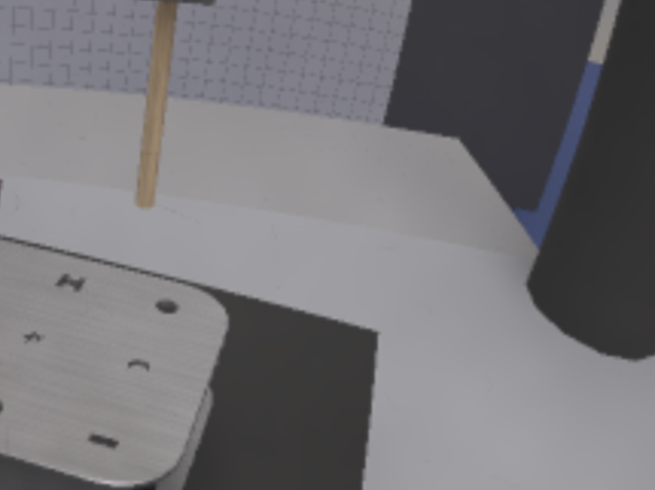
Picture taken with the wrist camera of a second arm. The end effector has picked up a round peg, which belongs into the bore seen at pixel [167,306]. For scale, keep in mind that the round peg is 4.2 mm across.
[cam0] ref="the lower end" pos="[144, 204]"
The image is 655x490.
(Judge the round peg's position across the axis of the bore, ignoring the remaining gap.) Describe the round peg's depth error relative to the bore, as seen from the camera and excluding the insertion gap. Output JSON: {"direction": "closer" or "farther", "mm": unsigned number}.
{"direction": "closer", "mm": 3.3}
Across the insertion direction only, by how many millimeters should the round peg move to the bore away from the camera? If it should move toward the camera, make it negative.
+3.3 mm
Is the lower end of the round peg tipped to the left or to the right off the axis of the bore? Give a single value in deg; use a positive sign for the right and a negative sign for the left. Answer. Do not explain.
0
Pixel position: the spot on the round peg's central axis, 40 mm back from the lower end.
[164, 29]
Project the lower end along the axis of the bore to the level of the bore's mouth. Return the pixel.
[131, 309]
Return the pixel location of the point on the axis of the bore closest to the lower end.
[183, 202]
